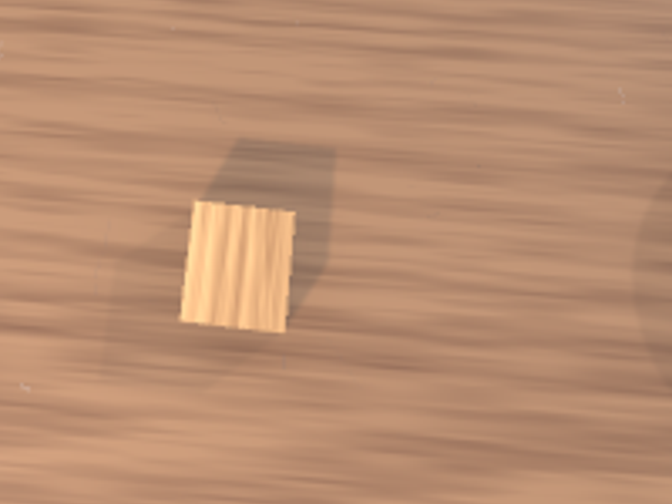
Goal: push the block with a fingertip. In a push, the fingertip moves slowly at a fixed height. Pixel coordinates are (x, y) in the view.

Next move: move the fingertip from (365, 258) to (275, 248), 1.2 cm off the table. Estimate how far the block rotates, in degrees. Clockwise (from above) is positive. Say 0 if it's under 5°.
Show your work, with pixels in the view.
In the view, it goes mostly left.
The center of mass is at (238, 267).
The push's line passes above the center of mass.
Pushing left, above the center of mass, turns it counterclockwise.
Answer: -25
